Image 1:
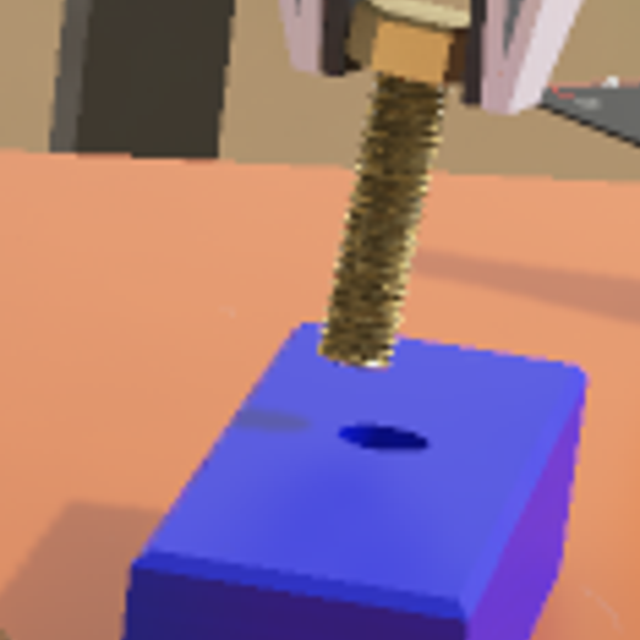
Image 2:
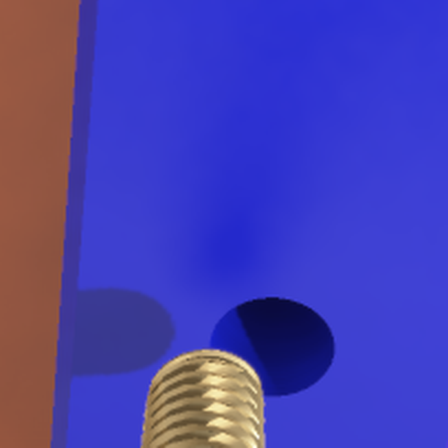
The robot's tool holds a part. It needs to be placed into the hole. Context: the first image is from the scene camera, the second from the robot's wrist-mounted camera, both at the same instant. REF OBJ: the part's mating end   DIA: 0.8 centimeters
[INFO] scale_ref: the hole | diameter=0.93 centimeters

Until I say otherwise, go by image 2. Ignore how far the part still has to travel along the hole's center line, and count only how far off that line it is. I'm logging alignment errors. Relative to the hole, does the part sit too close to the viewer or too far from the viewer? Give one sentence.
It sits too close to the viewer.

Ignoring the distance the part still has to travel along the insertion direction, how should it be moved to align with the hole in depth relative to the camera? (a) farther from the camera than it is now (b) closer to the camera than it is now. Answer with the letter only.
a

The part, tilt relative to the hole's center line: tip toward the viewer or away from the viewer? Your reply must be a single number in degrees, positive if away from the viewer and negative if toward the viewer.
3

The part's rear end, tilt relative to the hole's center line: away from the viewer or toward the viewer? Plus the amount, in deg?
3° toward

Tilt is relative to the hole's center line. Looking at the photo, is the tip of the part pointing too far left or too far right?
It's pointing too far left.

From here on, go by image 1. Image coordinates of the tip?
(352, 359)

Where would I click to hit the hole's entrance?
(383, 438)

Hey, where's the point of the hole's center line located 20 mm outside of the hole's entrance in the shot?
(408, 244)

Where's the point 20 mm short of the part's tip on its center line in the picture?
(394, 164)

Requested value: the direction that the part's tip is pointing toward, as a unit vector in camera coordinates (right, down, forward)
[-0.20, 0.93, 0.32]

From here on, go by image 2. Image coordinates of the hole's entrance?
(272, 347)

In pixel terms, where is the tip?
(205, 393)

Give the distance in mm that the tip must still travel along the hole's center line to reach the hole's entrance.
7.1 mm

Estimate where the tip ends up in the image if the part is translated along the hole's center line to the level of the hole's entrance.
(217, 323)

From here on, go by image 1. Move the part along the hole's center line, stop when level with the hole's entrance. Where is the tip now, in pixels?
(344, 427)

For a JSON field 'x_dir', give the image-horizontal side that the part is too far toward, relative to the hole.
left

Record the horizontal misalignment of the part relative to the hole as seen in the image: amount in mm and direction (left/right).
4.1 mm left

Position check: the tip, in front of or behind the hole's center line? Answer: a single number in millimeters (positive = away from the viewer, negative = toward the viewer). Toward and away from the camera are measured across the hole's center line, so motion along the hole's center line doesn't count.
2.3

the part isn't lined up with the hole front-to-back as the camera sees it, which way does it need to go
forward, toward the camera
